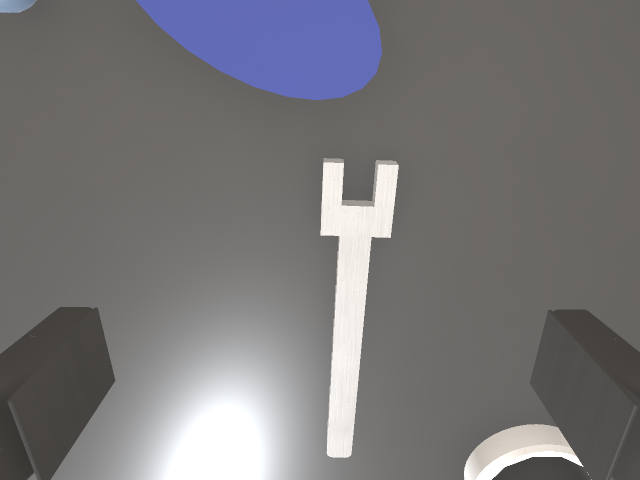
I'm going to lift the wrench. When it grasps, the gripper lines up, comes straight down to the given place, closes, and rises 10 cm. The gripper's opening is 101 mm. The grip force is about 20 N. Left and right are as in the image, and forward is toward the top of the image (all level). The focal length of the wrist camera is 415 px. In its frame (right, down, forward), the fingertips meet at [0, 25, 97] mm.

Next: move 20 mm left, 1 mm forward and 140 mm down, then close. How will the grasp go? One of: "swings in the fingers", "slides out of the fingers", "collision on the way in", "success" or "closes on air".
collision on the way in
